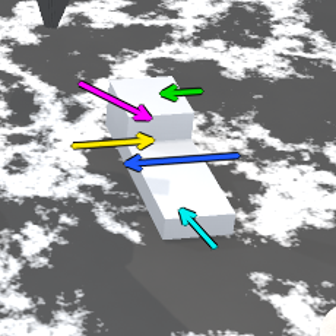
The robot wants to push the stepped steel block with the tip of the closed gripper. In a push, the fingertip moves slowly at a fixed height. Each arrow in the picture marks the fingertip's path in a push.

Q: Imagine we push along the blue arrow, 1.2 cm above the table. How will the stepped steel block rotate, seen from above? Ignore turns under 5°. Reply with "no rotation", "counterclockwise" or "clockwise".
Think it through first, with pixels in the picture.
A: The push goes from (237, 155) to (127, 163).
In the picture, it goes mostly left.
The center of mass is at (160, 147).
The push's line passes below the center of mass.
Pushing left, below the center of mass, turns it clockwise.
Answer: clockwise
